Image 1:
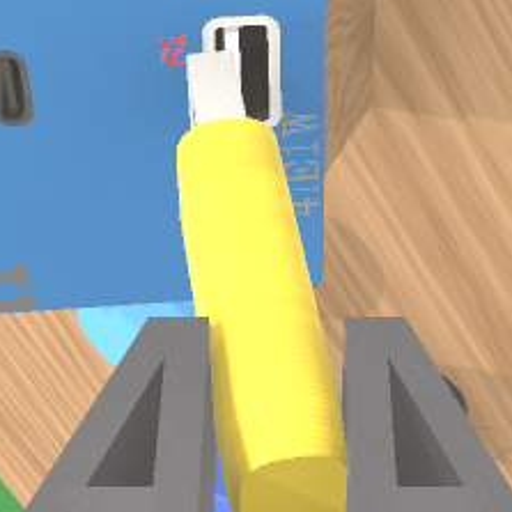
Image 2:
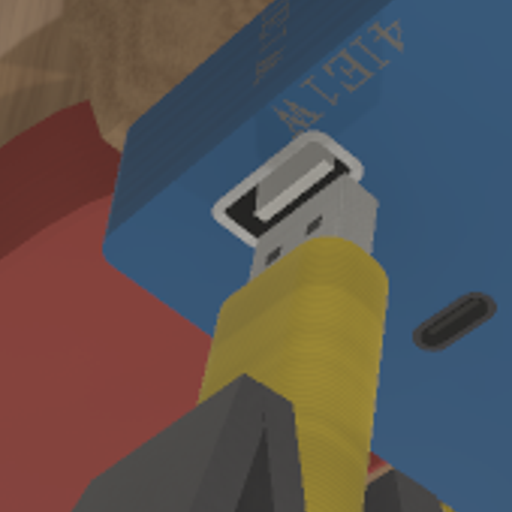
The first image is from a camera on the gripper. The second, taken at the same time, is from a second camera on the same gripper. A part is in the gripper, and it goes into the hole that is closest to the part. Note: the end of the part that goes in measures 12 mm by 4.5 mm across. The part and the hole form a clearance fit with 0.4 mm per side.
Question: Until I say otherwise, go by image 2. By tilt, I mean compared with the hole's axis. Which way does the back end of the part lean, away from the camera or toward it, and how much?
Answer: Toward the camera, 3 degrees.

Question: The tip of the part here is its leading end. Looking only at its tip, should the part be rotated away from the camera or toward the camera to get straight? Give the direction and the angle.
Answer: Toward the camera, 3°

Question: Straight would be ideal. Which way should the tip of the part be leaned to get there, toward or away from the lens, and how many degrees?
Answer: Toward the lens, 3°

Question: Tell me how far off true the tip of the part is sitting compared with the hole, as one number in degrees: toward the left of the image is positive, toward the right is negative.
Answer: -4°

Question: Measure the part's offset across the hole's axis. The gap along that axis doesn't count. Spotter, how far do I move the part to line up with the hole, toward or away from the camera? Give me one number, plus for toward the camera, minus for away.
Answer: +1 mm

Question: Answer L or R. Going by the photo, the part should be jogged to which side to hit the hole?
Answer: L

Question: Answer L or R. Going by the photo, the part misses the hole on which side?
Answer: R

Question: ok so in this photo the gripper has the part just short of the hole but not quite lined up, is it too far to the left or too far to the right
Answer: too far to the right
